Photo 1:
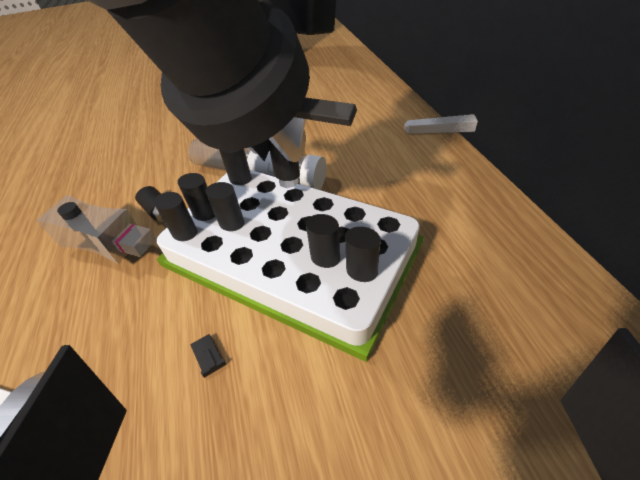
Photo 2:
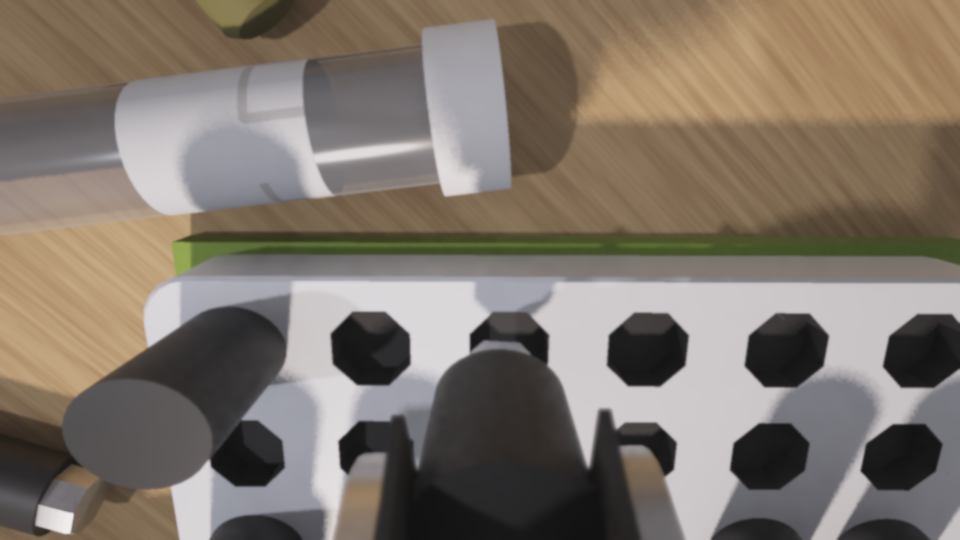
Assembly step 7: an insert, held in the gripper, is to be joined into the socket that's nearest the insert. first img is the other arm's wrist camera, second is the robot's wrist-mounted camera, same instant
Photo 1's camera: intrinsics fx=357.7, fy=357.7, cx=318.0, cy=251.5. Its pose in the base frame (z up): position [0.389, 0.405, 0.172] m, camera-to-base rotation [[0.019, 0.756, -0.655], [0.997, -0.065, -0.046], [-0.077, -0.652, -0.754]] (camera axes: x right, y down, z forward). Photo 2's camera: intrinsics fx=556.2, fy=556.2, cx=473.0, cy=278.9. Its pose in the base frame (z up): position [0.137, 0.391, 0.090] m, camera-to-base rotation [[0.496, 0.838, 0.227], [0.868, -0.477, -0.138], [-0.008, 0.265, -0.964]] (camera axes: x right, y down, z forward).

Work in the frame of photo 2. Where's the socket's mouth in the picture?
(509, 349)
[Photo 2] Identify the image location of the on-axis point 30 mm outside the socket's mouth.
(521, 435)
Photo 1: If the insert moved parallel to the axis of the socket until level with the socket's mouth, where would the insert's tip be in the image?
(290, 194)
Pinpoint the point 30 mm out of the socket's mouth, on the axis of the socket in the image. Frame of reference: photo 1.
(288, 162)
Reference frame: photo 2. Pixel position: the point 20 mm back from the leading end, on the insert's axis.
(501, 442)
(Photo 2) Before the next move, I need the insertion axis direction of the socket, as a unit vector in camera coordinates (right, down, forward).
[0.01, -0.27, 0.96]
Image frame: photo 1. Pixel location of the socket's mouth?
(293, 195)
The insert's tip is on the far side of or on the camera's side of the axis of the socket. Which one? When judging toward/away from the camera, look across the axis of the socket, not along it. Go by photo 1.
far side
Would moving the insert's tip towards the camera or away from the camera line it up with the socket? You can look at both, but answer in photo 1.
towards
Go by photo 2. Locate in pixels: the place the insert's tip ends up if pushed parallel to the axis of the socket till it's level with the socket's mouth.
(496, 352)
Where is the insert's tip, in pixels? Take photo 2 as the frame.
(499, 379)
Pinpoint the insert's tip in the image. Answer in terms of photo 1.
(288, 182)
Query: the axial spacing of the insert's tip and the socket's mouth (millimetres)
12
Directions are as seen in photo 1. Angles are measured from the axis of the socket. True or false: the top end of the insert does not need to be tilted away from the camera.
True
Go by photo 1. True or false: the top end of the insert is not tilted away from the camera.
False
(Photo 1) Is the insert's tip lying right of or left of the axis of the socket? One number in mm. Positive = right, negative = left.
-2
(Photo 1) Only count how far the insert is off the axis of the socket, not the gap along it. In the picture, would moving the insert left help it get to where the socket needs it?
No
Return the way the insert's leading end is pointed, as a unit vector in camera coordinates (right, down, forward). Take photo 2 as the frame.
[0.03, -0.23, 0.97]
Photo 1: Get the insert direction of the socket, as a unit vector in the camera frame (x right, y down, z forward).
[0.08, 0.65, 0.75]
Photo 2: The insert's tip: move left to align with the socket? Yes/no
no
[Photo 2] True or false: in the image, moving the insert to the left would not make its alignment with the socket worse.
False
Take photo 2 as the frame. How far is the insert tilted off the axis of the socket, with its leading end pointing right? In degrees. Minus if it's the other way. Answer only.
1
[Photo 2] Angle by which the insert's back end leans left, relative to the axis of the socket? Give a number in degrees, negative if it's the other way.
1
